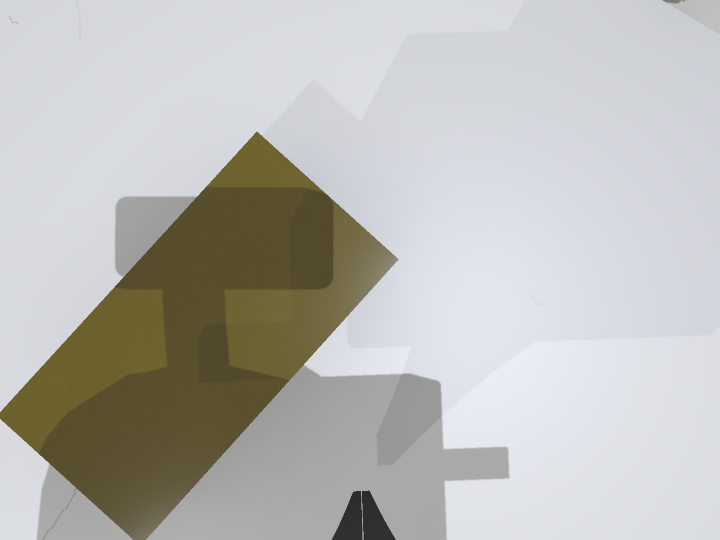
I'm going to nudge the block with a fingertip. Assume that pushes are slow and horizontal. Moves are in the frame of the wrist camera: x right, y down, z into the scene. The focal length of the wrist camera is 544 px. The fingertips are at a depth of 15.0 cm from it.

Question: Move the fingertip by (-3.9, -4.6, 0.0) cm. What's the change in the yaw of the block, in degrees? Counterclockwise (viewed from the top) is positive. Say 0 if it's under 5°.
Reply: 0
